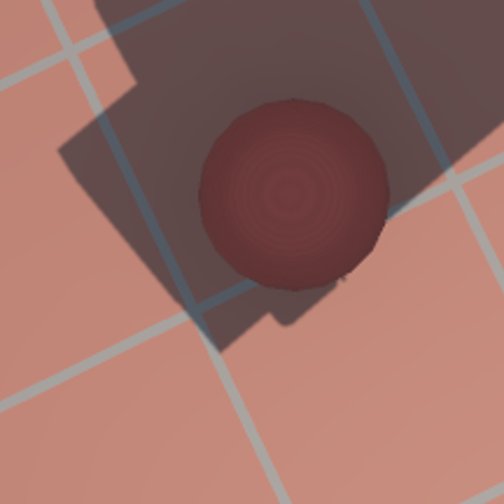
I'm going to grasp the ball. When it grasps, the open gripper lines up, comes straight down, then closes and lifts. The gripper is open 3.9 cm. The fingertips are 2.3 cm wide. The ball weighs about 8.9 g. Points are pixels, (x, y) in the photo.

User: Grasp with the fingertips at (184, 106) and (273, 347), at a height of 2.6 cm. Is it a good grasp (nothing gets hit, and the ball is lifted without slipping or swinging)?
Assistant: No
